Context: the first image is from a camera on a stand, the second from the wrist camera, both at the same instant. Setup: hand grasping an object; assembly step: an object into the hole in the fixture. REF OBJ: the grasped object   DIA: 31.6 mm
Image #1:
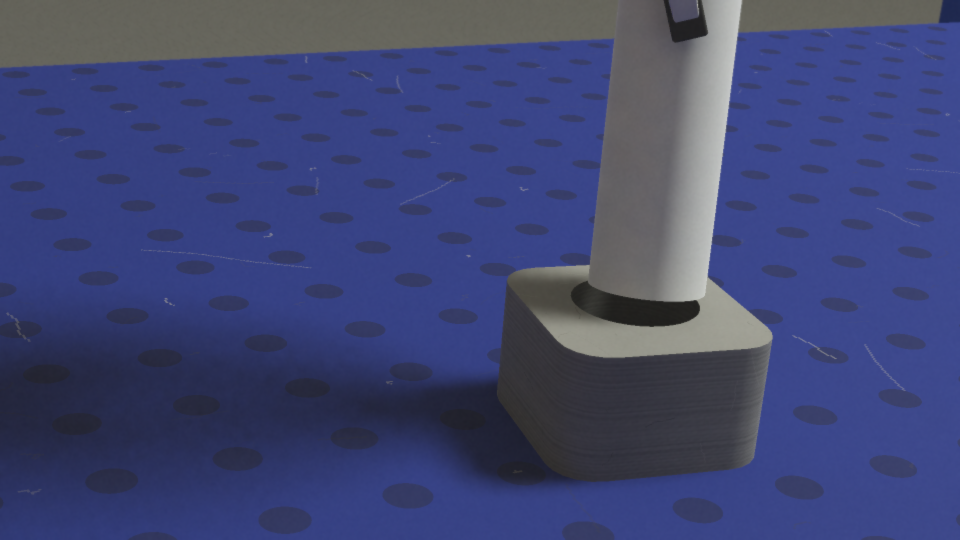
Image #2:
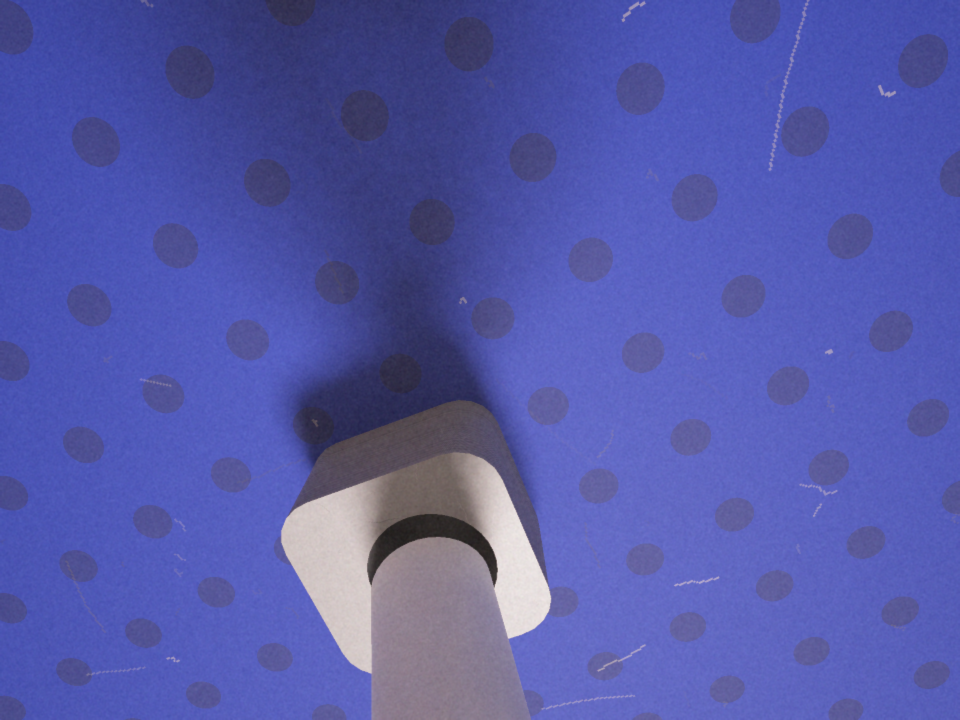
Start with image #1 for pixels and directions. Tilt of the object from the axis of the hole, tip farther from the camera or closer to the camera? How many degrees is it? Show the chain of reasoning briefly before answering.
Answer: If it were straight, the object would be seen about 69° from end-on
It's seen about 78° from end-on
Its back end leans 78 - 69 = 9° farther from the camera, so its tip points closer to the camera
Answer: 9° closer

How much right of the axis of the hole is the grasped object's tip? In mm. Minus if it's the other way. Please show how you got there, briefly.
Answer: Tip at (646, 287), hole at (635, 300)
Gap along the axis ≈ 4.1 mm
Pushed straight in, it lands at (644, 301)
Its miss has a component of 9.2 px right
Scale that way ≈ 3.71 px/mm
Offset = 9.2 / 3.71 = 2.5 mm
Answer: 2.5
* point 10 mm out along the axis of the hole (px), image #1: (639, 266)
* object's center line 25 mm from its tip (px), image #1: (656, 196)
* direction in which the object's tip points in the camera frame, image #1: [-0.09, 0.98, 0.20]
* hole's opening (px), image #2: (432, 570)
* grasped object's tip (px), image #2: (431, 588)
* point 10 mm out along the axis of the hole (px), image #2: (429, 595)
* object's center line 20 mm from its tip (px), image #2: (439, 645)
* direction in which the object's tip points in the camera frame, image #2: [-0.16, -0.32, 0.93]
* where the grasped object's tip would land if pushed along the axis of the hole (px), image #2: (432, 578)
